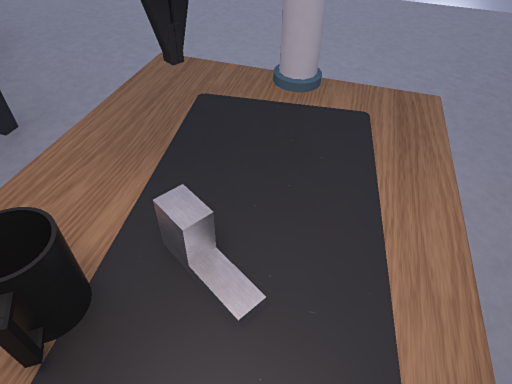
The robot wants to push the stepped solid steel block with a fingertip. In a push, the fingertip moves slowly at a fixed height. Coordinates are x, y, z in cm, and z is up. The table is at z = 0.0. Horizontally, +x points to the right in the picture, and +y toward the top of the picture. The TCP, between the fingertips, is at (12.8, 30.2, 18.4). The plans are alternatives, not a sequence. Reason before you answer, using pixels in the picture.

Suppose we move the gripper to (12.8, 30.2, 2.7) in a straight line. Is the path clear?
Path of the gripper's tip: (174, 61) to (191, 196)
Height above the table: 18.4 cm to 2.7 cm
Nothing is in the way.
Answer: Yes

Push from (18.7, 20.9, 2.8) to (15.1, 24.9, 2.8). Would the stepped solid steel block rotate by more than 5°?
Center of mass: (195, 241)
Path: (242, 266) to (207, 233)
Looking along the push, its line passes 1.5 cm right of the center of mass.
Pushing on the right turns it counterclockwise.
Answer: Yes.
